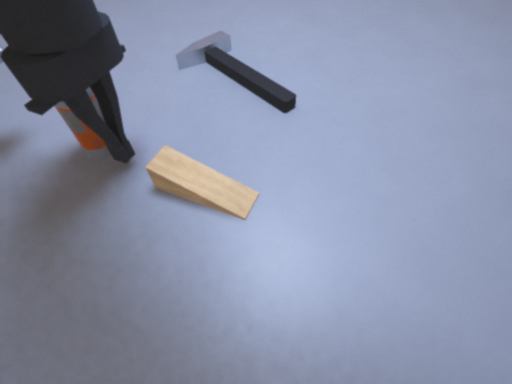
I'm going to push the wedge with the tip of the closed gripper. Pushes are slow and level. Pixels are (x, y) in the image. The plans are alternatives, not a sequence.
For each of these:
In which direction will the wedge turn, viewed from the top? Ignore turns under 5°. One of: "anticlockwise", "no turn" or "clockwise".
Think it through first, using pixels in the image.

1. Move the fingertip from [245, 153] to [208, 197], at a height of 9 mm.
Center of mass: [192, 180]
Looking along the push, its line passes 26 mm left of the center of mass.
Pushing on the left turns it clockwise.
Answer: clockwise

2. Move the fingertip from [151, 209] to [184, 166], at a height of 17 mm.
Center of mass: [192, 180]
Looking along the push, its line passes 13 mm left of the center of mass.
Pushing on the left turns it clockwise.
Answer: clockwise

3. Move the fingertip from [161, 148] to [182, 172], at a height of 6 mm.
Center of mass: [192, 180]
The line of the push goes through the center of mass.
That leaves almost no lever to turn it.
Answer: no turn

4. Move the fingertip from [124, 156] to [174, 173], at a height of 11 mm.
Center of mass: [192, 180]
The line of the push goes through the center of mass.
That leaves almost no lever to turn it.
Answer: no turn

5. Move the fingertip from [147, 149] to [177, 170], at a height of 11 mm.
Center of mass: [192, 180]
Looking along the push, its line passes 1 mm right of the center of mass.
That leaves almost no lever to turn it.
Answer: no turn

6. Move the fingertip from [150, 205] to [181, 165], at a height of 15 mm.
Center of mass: [192, 180]
Looking along the push, its line passes 17 mm left of the center of mass.
Pushing on the left turns it clockwise.
Answer: clockwise
